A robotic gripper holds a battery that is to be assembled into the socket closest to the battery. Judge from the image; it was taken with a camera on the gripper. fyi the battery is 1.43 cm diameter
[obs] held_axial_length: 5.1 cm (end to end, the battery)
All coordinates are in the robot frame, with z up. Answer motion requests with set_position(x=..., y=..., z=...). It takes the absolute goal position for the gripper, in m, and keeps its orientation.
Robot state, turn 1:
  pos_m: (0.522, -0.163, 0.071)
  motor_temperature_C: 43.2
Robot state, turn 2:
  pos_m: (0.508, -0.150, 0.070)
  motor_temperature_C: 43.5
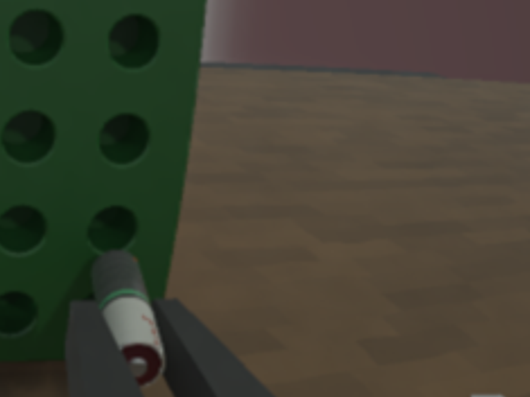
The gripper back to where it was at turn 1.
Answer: set_position(x=0.522, y=-0.163, z=0.071)
